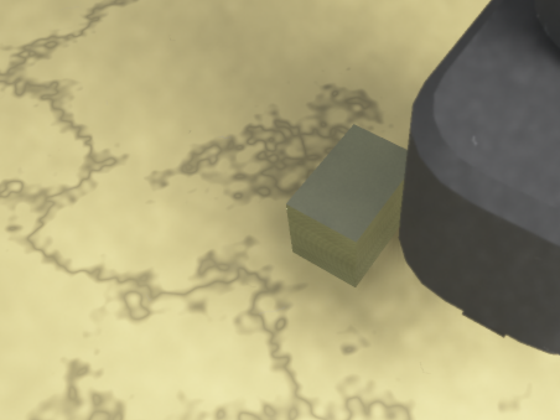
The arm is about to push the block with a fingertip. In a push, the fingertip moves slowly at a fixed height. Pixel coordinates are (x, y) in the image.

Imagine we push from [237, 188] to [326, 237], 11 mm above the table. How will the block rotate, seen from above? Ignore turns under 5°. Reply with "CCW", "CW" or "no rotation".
CCW
